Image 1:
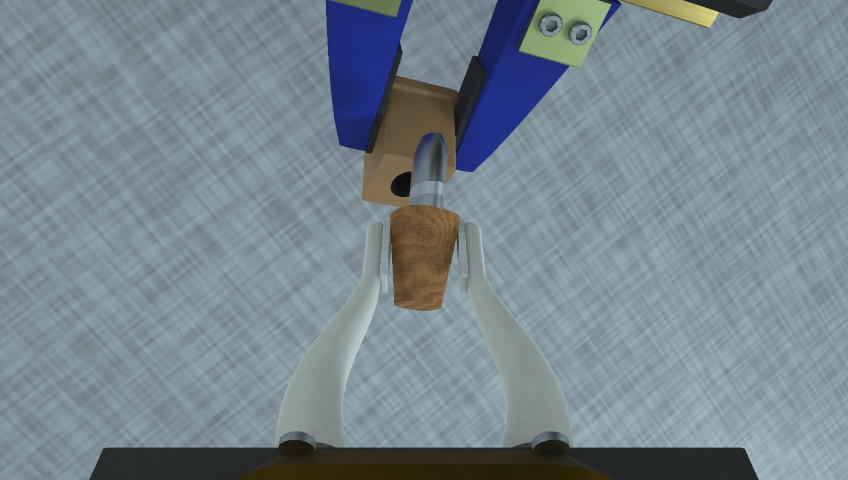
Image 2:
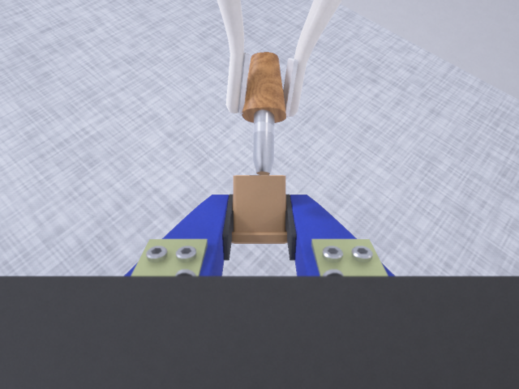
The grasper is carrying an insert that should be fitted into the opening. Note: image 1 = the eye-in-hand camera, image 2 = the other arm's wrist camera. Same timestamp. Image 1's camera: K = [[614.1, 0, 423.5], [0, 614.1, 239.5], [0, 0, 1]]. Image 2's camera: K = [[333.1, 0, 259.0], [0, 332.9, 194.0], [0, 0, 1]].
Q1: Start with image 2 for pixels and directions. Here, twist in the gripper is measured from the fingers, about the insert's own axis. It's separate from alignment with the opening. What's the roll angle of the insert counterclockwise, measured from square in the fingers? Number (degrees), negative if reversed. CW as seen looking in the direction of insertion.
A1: -27
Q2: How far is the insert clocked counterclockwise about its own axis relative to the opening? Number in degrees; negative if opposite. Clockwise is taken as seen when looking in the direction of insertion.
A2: -8
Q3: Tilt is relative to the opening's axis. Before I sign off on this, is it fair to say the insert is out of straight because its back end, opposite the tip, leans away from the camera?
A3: Yes
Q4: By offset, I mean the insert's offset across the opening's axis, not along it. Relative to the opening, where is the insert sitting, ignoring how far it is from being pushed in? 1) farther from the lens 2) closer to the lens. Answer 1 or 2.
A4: 2
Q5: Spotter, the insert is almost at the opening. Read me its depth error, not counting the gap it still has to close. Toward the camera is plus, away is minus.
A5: +22.5 mm
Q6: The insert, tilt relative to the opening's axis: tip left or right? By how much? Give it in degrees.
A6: 1 degree left
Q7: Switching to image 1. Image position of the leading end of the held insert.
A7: (431, 139)
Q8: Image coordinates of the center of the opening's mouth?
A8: (407, 184)
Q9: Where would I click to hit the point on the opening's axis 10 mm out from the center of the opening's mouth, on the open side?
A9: (406, 216)
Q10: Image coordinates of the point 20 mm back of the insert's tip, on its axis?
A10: (424, 217)
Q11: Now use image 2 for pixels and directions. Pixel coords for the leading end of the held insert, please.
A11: (263, 173)
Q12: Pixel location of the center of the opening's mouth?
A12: (259, 175)
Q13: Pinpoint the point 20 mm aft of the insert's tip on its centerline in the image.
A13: (264, 116)
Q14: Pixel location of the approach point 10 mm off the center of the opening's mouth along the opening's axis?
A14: (259, 150)
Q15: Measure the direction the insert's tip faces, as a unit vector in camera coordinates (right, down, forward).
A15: [-0.02, 0.99, -0.12]
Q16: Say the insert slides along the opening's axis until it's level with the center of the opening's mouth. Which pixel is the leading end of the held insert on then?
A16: (263, 176)
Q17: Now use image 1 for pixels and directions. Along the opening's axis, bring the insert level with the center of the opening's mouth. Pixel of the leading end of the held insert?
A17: (431, 136)
